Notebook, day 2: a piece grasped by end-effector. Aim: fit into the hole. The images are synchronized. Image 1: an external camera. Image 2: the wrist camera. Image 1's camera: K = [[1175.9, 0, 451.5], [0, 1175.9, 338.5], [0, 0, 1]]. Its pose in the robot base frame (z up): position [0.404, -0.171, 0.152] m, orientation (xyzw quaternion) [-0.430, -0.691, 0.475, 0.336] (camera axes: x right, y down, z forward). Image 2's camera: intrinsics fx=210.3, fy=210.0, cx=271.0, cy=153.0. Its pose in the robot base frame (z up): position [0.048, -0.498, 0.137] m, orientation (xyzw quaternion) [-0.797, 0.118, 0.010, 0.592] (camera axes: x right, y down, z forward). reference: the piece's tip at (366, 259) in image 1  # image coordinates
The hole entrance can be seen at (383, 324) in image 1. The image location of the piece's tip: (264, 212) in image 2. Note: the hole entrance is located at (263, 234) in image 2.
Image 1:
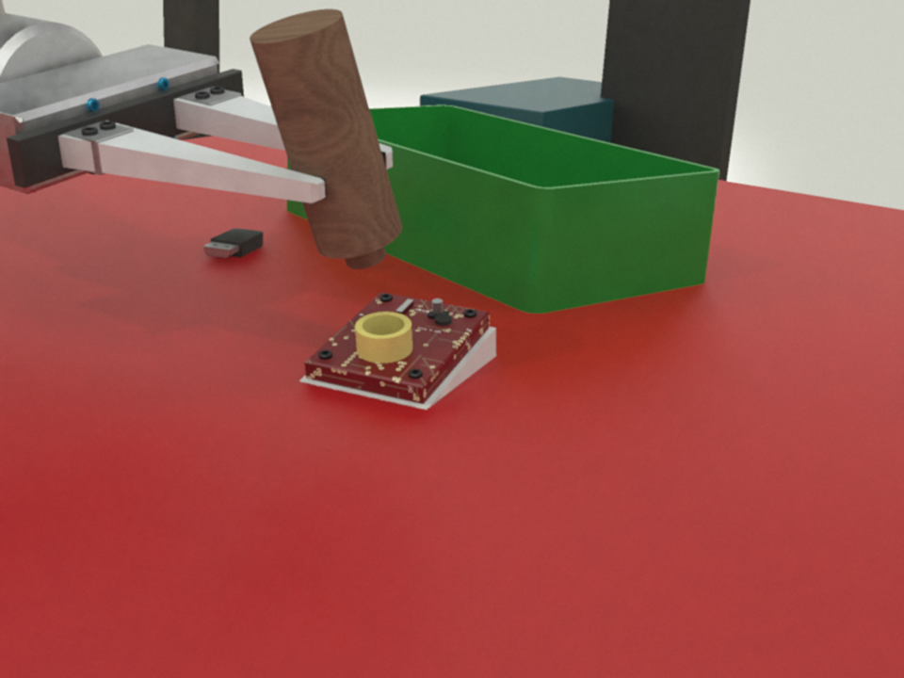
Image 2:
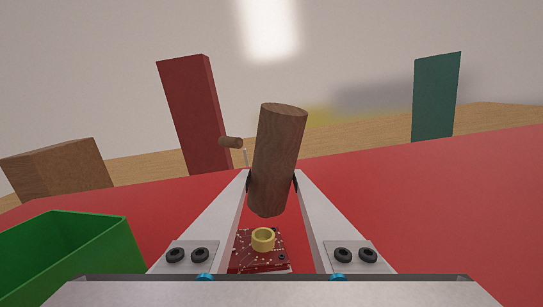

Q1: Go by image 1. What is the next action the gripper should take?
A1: Swing the piece's rear end 12 deg to the right, pivoting on its leading end. Shift the piece 4.4 mm to the right and 3.0 mm nearer to the camera. Then guide it straight in.
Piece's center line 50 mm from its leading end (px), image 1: (325, 124)
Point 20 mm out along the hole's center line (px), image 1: (380, 273)
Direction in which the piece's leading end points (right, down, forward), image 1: [0.23, 0.84, 0.49]
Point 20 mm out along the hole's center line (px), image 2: (263, 213)
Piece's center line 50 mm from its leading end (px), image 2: (275, 155)
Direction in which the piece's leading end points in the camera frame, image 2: [-0.17, 0.89, 0.41]
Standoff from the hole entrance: 24.3 mm
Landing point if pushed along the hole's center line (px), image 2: (263, 238)
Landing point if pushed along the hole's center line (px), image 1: (370, 321)

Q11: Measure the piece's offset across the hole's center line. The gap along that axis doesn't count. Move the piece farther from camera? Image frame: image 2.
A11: Yes

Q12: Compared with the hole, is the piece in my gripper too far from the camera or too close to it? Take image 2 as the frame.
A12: It's too close to the camera.
